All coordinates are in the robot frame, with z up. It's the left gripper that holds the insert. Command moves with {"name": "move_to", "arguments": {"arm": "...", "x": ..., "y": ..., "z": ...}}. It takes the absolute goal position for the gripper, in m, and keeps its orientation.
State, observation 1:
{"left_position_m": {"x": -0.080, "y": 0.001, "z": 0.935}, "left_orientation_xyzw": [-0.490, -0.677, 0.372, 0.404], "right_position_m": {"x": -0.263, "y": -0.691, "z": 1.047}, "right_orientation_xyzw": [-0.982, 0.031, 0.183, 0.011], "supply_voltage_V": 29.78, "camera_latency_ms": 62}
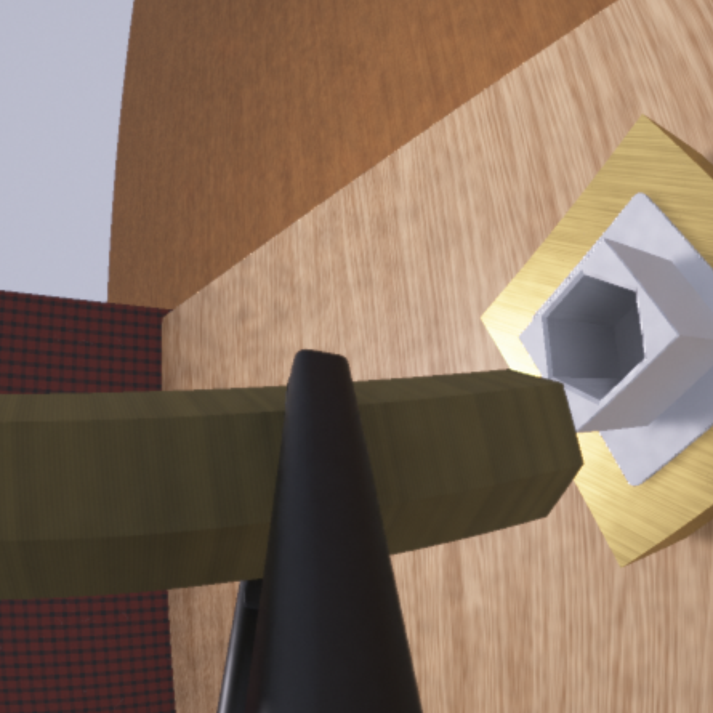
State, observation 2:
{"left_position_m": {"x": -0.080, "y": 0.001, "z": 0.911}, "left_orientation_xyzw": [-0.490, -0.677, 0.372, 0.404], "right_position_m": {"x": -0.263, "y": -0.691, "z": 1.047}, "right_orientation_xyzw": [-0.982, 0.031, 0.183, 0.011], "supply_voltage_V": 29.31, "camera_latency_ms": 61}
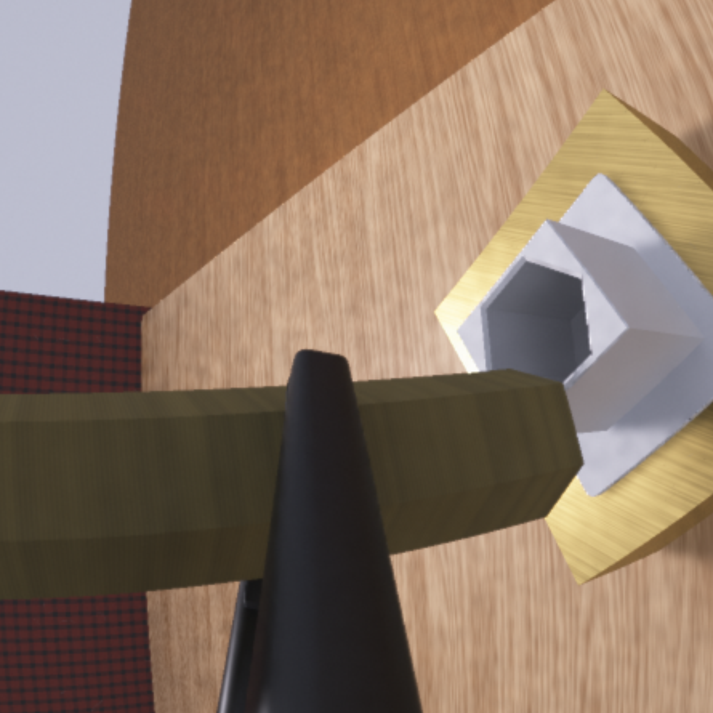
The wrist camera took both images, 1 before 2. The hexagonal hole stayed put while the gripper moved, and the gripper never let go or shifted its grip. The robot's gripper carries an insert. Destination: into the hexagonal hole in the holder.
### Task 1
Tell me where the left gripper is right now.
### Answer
{"x": -0.080, "y": 0.001, "z": 0.911}
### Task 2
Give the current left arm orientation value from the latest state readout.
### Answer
[-0.490, -0.677, 0.372, 0.404]
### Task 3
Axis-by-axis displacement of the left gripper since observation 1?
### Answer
{"x": 0.000, "y": 0.000, "z": -0.024}
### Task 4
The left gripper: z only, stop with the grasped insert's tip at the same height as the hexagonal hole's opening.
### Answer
{"name": "move_to", "arguments": {"arm": "left", "x": -0.080, "y": 0.001, "z": 0.902}}
